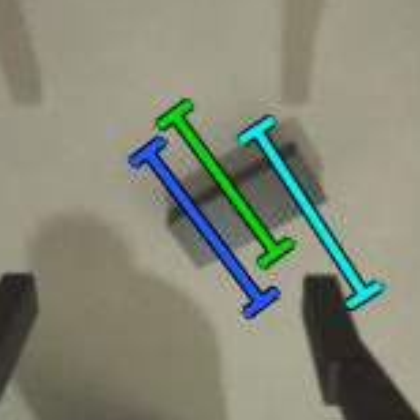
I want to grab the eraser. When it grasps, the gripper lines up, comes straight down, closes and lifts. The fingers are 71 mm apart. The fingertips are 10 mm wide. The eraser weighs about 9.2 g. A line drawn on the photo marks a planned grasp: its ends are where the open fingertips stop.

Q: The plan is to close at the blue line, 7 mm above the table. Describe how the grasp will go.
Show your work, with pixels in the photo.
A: Open fingertips: (147, 151) and (260, 302)
Way in: clear.
The fingers overlap it by 4 mm from their tips.
Width at the pads: 19 mm
Once gripped, the pads press on it head-on.
Weight: about 9.2 g
Center of mass: (244, 206), 16 mm horizontally from the middle of where it's gripped
The pads can hold that.
Answer: It's held firmly, and lifts cleanly.
